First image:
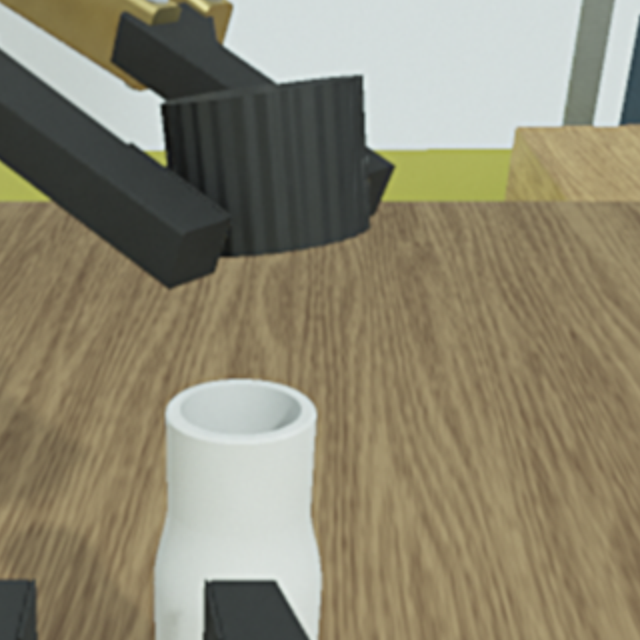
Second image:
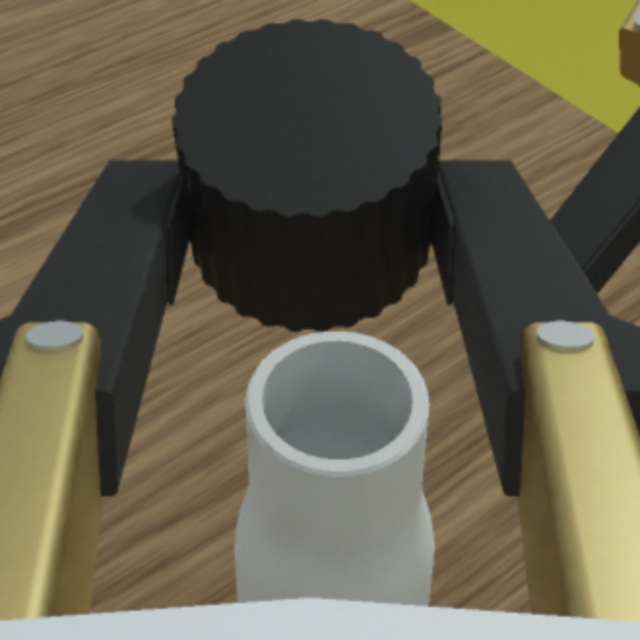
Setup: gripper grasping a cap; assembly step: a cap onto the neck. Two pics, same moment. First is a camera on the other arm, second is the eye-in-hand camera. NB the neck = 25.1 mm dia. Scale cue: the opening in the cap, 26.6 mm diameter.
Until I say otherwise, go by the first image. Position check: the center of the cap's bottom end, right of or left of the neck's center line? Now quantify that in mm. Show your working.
Bottom at [271, 237], neck at [240, 408]
Gap along the axis ≈ 28.6 mm
Pushed straight on, it lands at [266, 406]
Its miss has a component of 25.6 px right
Scale that way ≈ 5.95 px/mm
Offset = 25.6 / 5.95 = 4.3 mm
So: Right, 4.3 mm

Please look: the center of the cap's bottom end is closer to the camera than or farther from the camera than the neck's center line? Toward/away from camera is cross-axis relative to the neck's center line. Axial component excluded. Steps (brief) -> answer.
The first image: bottom at [271, 237], neck at [240, 408]
The second image: bottom at [311, 229], neck at [337, 397]
Let g be the gap along the axis, d the offset away from the first image's camera, and s the offset to the right in the first image
s ≈ 4.3 mm
In the first image it looks 26.5 mm out along the axis: 0.91 g + 0.42 d - 0.01 s = 26.5
In the second image it looks 20.2 mm out along the axis: 0.64 g - 0.51 d + 0.57 s = 20.2
Solving: g = 28.6 mm, d = 1.1 mm
So: Farther

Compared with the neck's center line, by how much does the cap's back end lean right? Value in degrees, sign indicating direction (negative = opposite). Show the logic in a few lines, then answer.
Bottom at [271, 237]
20 mm back along its center line: [261, 100]
If it were straight, that would be at [276, 101]
The difference has a component of 15.5 px left
At about 6.84 px/mm, that's 15.5 / 6.84 = 2.3 mm
Its back end leans asin(2.3 / 20) = 7° that way, so its bottom points right
So: -7

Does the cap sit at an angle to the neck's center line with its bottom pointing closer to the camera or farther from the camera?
Closer
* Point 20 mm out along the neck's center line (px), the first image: [242, 293]
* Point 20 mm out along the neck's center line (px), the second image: [339, 294]
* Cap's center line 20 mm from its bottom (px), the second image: [307, 120]
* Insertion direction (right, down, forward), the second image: [0.00, 0.79, 0.61]
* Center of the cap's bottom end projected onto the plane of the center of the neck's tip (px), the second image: [311, 382]

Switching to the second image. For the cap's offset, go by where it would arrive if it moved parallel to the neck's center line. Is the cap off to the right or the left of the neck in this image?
The left

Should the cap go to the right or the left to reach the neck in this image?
The right

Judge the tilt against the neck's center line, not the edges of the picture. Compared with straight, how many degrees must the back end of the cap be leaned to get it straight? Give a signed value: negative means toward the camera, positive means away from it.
+10°
